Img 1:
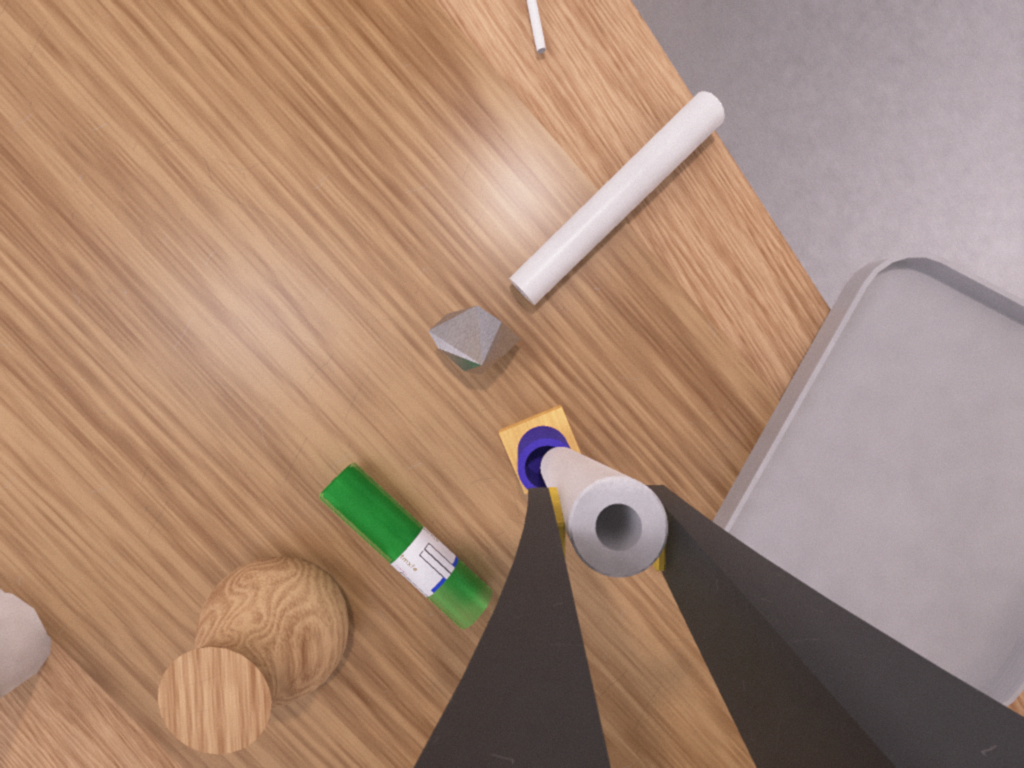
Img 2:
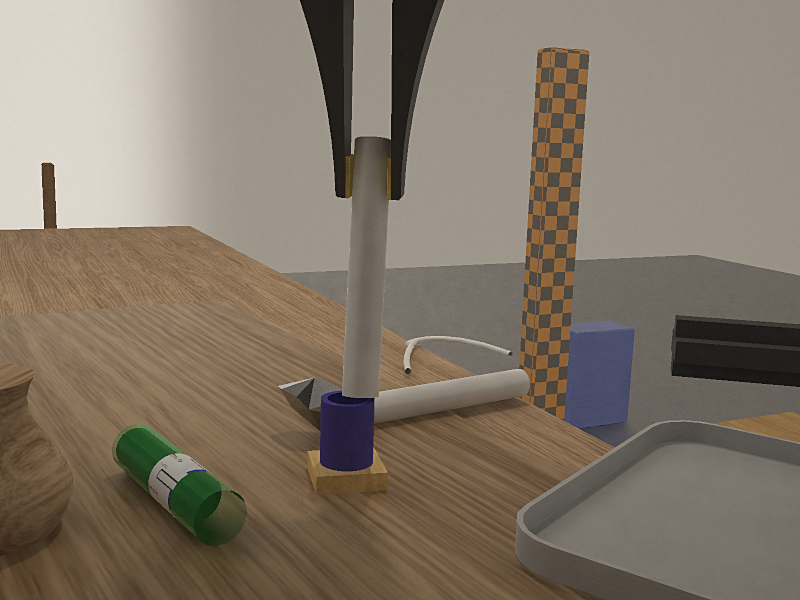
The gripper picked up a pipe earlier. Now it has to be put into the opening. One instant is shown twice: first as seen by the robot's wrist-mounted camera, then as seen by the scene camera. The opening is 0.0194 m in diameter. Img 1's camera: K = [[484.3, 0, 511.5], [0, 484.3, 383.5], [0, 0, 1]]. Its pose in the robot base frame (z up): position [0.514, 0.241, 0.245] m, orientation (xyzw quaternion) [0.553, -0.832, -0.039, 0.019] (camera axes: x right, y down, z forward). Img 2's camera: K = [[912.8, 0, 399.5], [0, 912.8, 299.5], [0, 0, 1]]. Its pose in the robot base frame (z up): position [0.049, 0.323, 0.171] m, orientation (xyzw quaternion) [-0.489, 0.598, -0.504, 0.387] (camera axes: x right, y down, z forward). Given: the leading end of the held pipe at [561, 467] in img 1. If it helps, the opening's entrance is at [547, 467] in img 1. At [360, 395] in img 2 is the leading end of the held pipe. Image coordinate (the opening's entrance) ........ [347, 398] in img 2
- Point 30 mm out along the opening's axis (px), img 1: [552, 488]
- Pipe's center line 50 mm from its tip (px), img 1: [574, 480]
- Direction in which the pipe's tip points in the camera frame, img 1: [0.02, 0.09, 1.00]
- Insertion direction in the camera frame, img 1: [0.01, -0.09, 1.00]
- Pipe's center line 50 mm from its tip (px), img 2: [365, 290]
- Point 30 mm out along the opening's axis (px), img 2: [349, 336]
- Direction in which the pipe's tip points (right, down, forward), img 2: [-0.05, 1.00, 0.02]
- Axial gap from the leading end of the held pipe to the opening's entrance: 1.7 mm
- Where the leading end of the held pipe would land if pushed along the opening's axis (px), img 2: [360, 398]
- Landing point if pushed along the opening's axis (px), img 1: [560, 466]

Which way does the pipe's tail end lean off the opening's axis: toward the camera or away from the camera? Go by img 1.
Toward

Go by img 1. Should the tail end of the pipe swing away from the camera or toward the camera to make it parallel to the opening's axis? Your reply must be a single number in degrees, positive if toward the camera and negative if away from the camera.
-10
